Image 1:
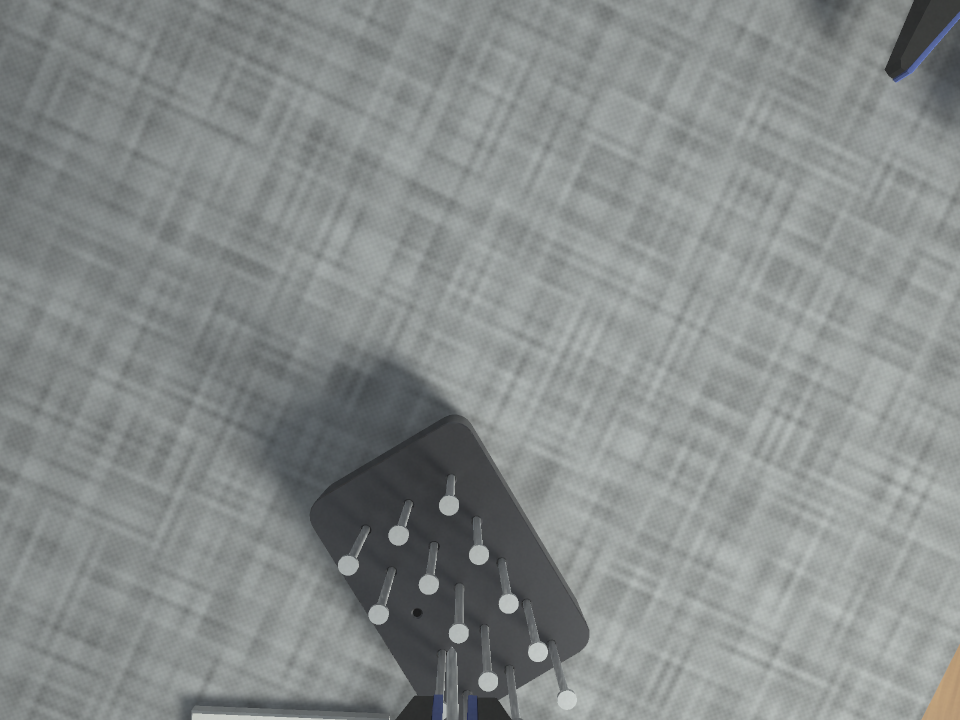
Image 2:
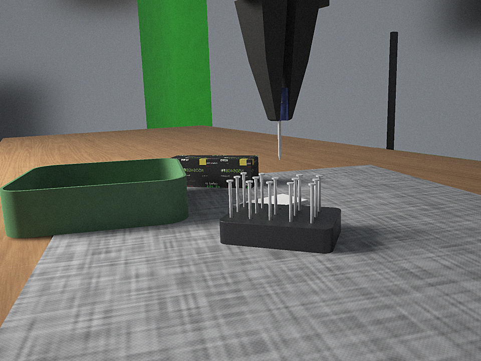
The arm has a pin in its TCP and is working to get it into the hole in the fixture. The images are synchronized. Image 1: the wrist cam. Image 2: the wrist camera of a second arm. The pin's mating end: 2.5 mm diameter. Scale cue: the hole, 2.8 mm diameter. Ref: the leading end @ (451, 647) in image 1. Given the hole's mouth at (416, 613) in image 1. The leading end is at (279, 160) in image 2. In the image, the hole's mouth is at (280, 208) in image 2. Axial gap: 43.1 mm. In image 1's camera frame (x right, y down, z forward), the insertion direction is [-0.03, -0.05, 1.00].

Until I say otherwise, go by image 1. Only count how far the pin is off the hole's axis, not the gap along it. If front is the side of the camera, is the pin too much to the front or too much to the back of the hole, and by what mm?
Too much to the front, 13.0 mm.
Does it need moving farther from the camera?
Yes.
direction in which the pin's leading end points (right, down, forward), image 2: [0.03, 0.97, 0.23]
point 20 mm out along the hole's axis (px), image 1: (411, 645)
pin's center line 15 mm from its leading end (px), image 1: (452, 679)
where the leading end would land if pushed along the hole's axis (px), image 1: (454, 576)
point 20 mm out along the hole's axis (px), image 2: (280, 185)
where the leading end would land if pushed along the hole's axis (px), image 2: (280, 214)
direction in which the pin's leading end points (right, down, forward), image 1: [-0.05, -0.01, 1.00]
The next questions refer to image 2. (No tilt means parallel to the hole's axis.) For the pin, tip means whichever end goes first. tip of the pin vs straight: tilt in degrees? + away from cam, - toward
+2°
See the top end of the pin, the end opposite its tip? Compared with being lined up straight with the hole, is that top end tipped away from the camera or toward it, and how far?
Toward the camera, 2 degrees.
